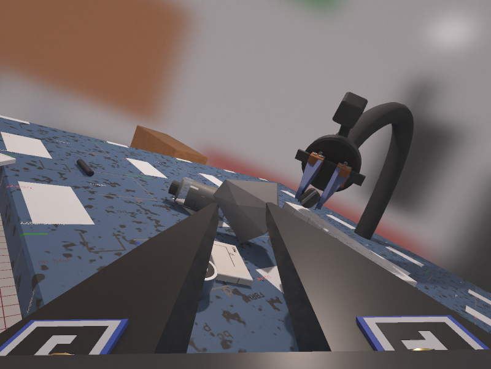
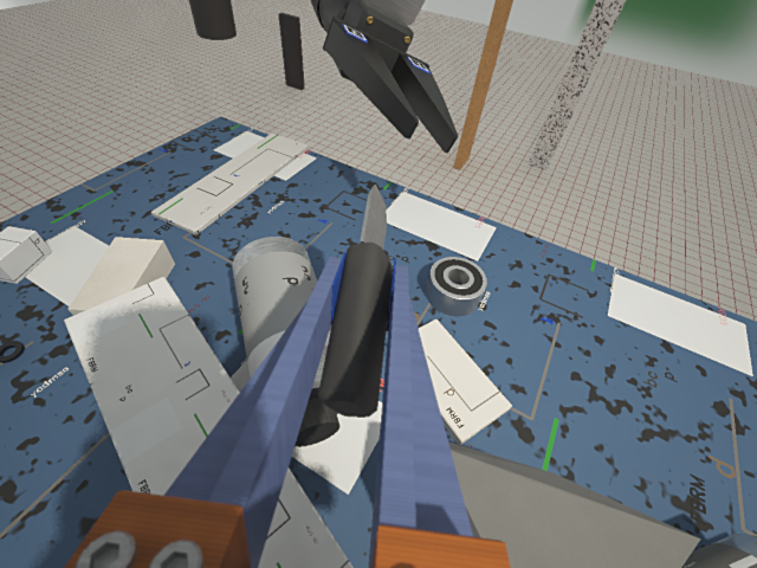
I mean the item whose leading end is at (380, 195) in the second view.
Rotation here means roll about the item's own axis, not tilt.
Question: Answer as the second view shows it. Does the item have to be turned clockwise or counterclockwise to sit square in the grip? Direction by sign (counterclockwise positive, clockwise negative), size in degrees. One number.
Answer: -24.9

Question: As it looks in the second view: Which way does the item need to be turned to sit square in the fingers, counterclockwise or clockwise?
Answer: clockwise

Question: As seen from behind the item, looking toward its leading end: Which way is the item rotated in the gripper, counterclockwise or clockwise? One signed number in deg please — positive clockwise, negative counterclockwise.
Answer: -24.9
